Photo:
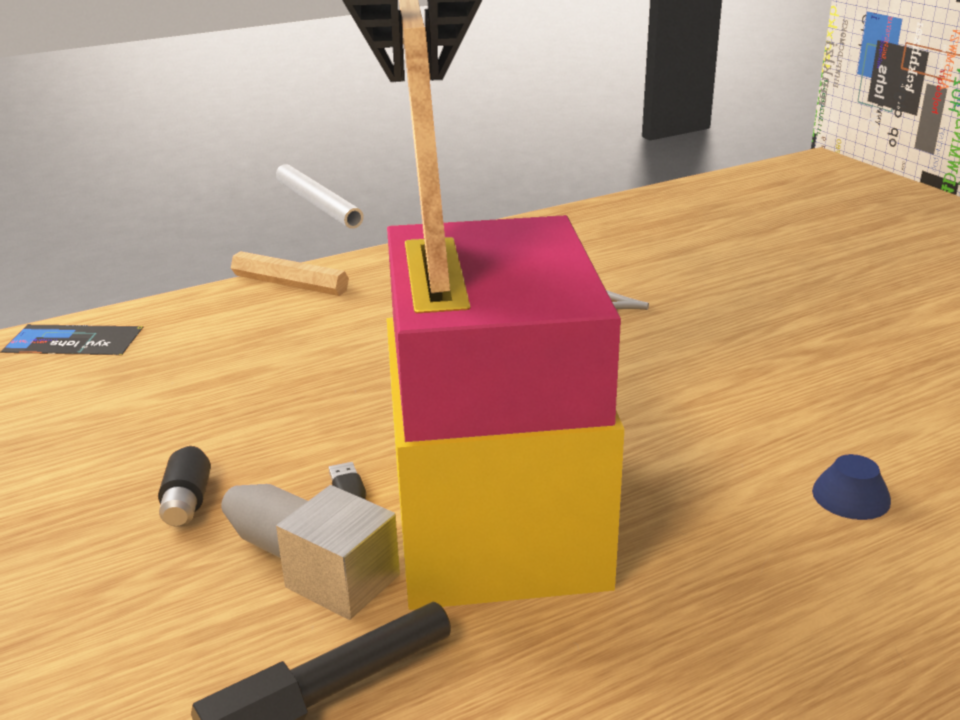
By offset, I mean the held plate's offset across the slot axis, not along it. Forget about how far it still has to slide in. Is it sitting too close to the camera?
No
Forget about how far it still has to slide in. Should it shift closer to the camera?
Yes
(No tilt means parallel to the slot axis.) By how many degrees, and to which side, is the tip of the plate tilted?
3° to the right
